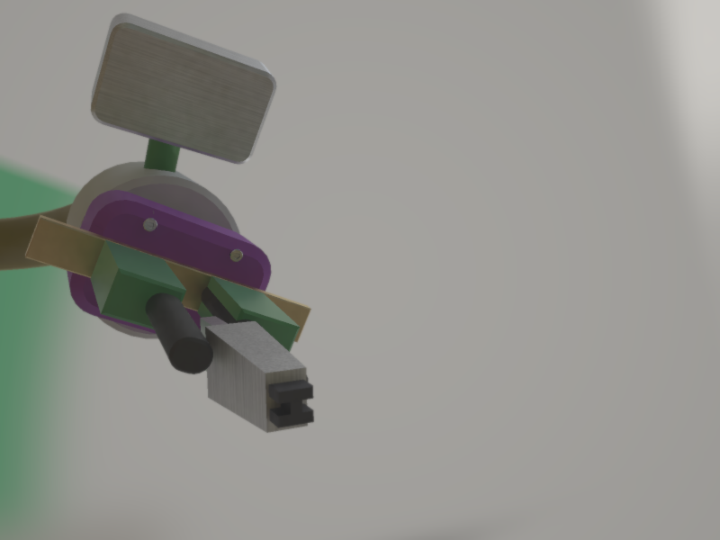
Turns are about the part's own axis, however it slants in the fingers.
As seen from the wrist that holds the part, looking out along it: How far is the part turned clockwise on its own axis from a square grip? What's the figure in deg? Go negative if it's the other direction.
22.5

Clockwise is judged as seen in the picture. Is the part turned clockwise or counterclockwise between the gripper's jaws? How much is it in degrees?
Counterclockwise, 22.5 degrees
